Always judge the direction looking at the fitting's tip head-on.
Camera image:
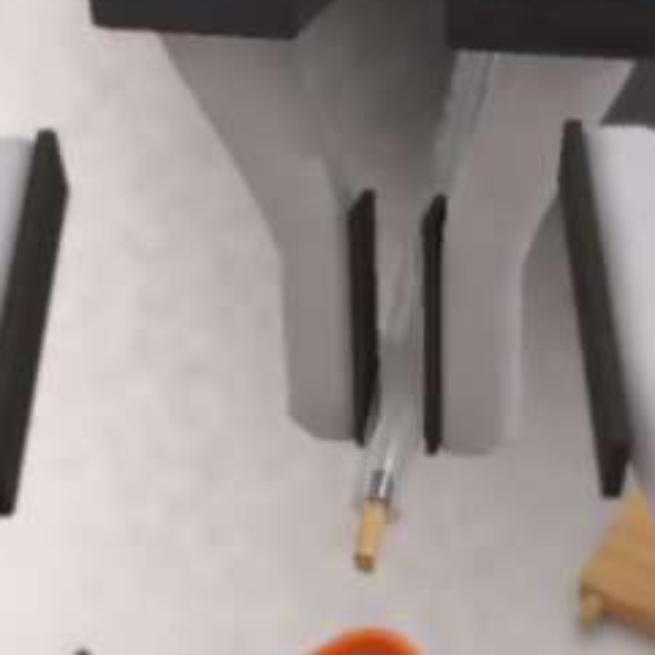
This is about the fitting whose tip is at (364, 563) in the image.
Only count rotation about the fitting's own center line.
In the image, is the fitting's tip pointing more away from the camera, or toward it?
toward
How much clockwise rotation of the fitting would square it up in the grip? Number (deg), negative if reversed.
-6
